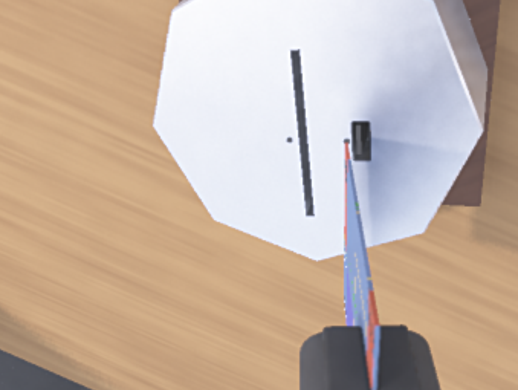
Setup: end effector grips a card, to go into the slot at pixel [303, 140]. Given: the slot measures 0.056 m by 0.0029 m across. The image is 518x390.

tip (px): [345, 225]
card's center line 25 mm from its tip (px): [351, 269]
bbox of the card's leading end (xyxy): [343, 147, 347, 294]
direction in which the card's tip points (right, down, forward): [0.05, -0.54, 0.84]
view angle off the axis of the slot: 31°
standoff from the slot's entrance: 10.5 mm
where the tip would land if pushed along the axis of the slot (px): [351, 206]
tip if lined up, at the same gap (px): [294, 157]
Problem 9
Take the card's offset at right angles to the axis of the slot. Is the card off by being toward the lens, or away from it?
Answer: Away from the lens, 16.5 mm.
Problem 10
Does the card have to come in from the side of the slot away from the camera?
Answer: Yes
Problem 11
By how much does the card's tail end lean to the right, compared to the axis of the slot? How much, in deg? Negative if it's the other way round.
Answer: 11
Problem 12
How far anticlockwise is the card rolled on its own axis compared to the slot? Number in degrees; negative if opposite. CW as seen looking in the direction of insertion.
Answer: -3
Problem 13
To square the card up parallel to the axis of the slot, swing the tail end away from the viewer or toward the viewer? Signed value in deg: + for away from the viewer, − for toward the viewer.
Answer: 11
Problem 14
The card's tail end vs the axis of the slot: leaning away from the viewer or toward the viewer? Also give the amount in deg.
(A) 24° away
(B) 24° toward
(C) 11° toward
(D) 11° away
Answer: C
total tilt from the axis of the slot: 15°
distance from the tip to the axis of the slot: 27.2 mm
